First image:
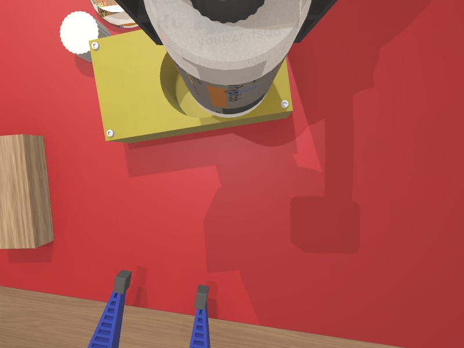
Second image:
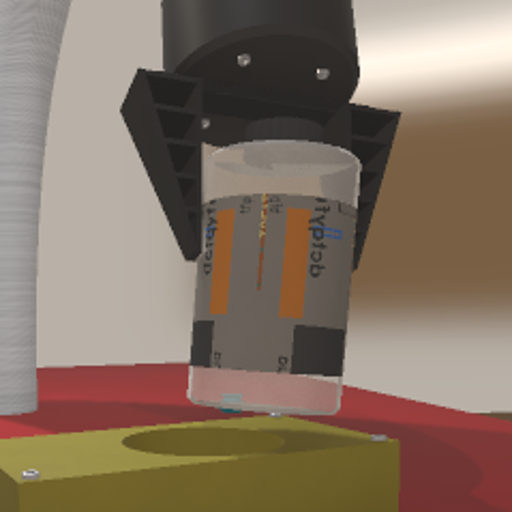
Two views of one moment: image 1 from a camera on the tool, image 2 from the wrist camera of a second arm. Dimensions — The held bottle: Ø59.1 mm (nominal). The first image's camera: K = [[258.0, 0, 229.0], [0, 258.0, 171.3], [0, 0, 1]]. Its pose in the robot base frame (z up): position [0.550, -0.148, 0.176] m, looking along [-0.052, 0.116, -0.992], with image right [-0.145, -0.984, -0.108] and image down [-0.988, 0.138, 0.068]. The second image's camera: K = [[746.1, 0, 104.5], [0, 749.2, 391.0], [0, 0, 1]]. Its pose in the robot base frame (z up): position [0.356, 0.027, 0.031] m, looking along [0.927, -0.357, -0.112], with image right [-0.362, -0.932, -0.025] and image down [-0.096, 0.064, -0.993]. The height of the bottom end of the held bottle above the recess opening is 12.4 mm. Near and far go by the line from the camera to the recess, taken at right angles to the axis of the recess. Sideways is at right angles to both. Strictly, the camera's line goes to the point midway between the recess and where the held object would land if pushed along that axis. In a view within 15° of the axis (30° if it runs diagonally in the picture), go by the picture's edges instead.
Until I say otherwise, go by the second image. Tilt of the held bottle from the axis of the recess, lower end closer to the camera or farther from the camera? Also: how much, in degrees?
closer, 4°
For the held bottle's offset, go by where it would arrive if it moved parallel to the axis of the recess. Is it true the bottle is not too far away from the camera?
No
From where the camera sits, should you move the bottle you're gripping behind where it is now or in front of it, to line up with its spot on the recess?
In front
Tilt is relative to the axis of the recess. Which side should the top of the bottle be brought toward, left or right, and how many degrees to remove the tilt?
Left, 5°
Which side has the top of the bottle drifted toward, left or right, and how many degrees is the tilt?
Right, 5°
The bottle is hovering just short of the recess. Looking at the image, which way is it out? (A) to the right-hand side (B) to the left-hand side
A
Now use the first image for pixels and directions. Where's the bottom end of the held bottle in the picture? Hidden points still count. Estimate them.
(228, 76)
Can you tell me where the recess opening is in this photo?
(200, 75)
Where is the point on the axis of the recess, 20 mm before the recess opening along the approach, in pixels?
(194, 66)
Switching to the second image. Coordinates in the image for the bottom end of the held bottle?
(261, 407)
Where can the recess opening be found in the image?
(202, 440)
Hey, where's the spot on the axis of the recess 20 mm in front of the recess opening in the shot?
(201, 390)
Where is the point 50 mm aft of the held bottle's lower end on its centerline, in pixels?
(271, 280)
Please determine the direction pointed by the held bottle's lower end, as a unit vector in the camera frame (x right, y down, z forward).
[-0.07, 1.00, 0.05]
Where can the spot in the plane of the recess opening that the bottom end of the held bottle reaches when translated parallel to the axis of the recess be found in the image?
(261, 438)
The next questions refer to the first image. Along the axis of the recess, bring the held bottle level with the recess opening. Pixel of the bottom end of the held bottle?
(230, 81)
